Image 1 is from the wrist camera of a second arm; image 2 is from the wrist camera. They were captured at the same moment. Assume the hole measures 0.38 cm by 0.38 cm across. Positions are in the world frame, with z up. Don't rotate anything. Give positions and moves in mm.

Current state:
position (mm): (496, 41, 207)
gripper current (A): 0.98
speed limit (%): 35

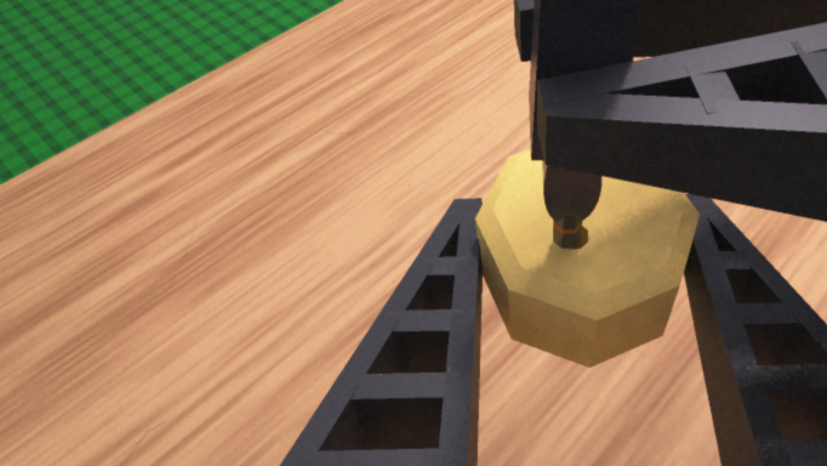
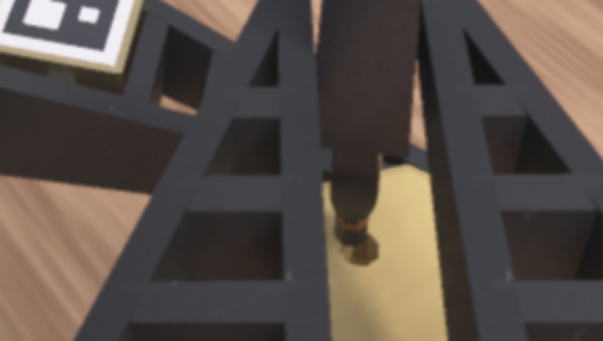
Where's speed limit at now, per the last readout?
35%
